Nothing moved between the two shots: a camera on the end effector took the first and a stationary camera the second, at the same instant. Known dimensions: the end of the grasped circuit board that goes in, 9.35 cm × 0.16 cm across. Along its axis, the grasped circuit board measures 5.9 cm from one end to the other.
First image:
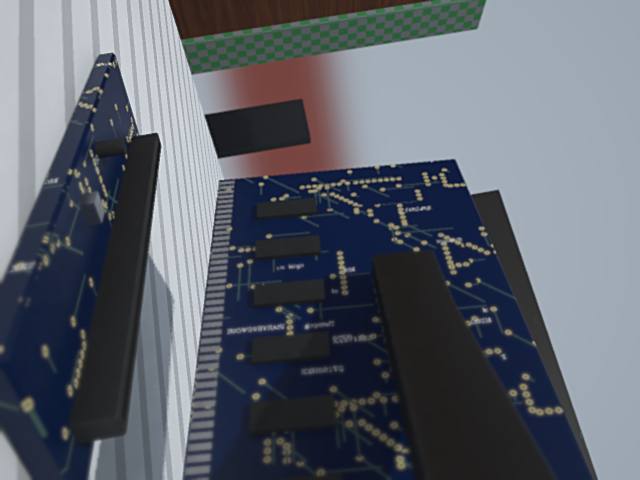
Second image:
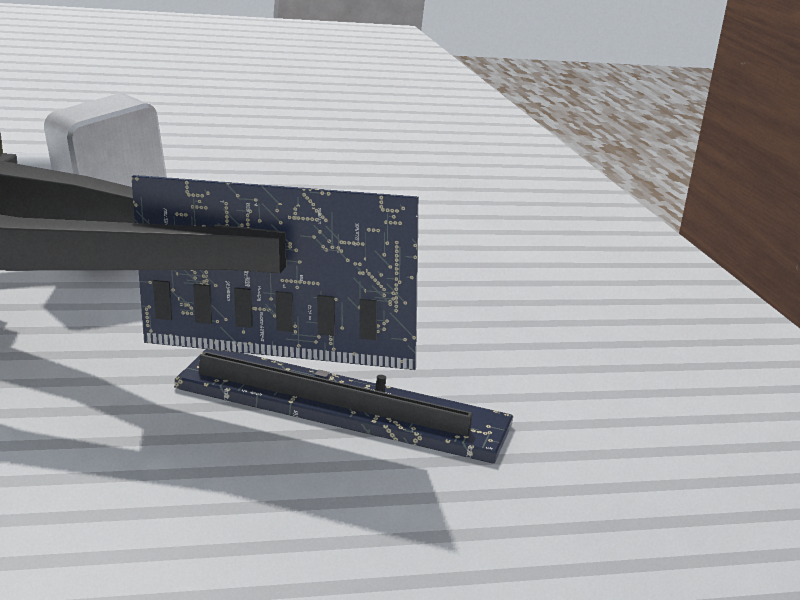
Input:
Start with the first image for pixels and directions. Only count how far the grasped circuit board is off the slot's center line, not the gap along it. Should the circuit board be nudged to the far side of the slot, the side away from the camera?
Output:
Yes
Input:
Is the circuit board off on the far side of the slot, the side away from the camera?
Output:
No
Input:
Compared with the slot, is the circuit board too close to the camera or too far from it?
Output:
Too close
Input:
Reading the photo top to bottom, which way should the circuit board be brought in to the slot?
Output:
Toward the top
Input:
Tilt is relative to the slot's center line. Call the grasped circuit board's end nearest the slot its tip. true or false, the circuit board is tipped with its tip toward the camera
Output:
false
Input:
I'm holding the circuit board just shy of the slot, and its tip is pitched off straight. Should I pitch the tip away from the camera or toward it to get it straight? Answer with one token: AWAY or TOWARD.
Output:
TOWARD
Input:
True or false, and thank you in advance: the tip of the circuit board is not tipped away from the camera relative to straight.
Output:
False
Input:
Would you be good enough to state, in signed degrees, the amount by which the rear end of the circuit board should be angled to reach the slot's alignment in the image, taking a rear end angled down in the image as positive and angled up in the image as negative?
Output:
-5°
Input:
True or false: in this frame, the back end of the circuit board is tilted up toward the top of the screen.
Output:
False
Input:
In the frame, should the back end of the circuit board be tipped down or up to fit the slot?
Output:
up
